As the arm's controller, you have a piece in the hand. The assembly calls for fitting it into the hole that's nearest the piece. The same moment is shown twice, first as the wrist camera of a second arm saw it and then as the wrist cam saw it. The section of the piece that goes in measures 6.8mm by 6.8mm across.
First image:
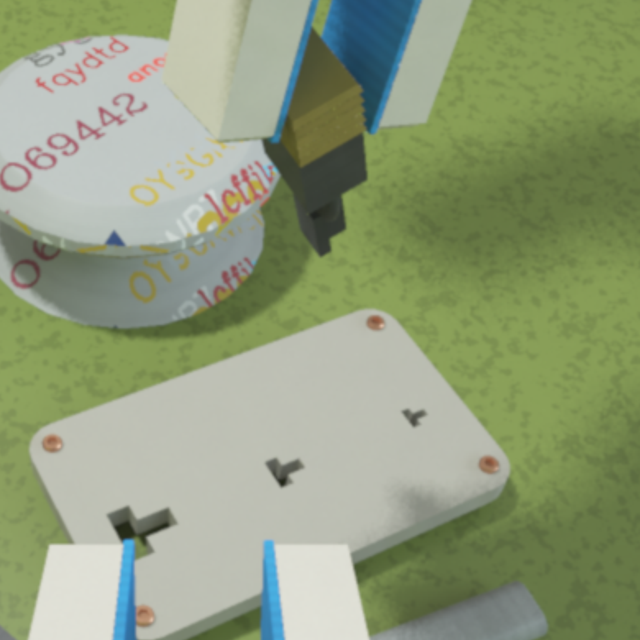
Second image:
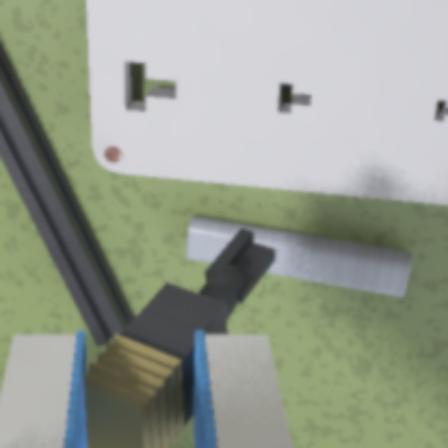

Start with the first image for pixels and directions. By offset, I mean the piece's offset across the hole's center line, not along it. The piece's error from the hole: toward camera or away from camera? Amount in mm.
Away from camera, 1.1 mm.
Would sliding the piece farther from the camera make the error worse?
Yes
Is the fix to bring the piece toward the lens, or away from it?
Toward the lens, 1.1 mm.
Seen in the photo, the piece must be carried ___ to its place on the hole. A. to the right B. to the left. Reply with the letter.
A
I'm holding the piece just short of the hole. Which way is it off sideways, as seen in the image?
Left.
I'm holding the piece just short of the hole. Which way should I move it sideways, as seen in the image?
Right.
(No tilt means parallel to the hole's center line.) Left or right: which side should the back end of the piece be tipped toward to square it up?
Right
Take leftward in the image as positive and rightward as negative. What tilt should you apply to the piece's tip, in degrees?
10°
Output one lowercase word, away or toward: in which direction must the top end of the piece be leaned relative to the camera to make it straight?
away
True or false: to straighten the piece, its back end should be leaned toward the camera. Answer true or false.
false
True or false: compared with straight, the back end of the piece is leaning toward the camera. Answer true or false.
true
